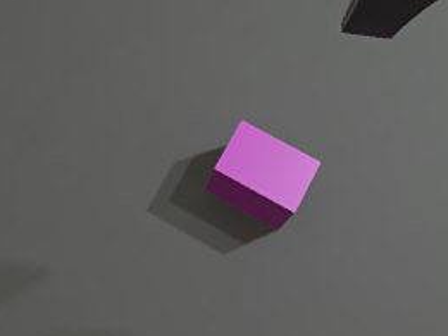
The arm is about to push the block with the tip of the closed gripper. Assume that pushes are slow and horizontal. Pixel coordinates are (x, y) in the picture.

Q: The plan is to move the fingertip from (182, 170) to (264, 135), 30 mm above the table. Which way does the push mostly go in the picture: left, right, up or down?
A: right

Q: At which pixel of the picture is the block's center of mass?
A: (260, 176)

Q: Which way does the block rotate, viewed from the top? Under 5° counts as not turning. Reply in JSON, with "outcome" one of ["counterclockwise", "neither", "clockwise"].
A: {"outcome": "clockwise"}
